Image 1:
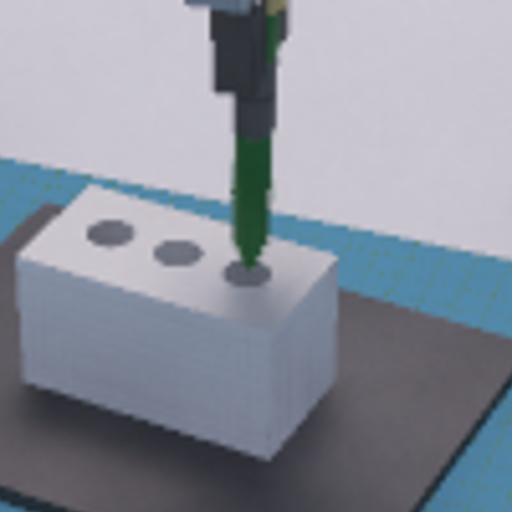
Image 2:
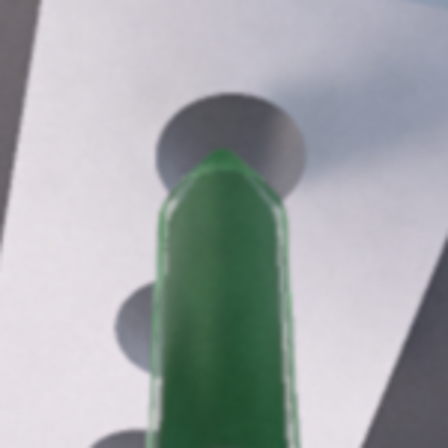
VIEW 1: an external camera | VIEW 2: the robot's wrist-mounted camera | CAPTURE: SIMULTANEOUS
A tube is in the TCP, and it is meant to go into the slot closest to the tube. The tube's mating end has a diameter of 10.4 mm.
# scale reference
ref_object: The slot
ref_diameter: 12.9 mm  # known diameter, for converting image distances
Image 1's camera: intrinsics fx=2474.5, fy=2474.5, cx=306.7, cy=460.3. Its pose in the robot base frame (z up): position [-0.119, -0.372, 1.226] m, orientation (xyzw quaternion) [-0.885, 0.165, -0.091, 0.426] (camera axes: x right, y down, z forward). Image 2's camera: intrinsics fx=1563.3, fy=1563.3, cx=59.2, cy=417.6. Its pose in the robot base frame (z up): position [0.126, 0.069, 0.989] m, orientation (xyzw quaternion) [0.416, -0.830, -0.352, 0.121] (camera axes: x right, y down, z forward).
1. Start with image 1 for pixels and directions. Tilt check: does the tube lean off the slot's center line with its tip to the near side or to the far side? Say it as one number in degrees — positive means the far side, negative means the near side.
1
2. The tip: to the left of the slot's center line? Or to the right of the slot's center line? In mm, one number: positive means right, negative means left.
0.7
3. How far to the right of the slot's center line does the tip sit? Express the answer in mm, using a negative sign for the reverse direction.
0.7
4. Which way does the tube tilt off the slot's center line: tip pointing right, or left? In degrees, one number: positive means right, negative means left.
-1
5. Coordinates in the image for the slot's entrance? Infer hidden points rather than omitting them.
[247, 273]
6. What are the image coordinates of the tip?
[249, 268]
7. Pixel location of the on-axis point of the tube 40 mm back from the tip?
[253, 132]
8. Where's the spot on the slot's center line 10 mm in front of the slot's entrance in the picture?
[247, 240]
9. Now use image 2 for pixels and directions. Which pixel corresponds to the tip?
[221, 161]
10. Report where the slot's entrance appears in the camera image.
[230, 158]
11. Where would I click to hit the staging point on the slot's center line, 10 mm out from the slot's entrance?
[228, 228]
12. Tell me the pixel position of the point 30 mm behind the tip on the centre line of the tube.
[223, 394]
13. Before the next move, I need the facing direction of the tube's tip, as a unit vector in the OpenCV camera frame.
[0.07, -0.67, 0.74]
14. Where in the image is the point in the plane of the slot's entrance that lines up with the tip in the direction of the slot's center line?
[222, 153]
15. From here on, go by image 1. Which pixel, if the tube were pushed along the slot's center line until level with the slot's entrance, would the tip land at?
[249, 272]
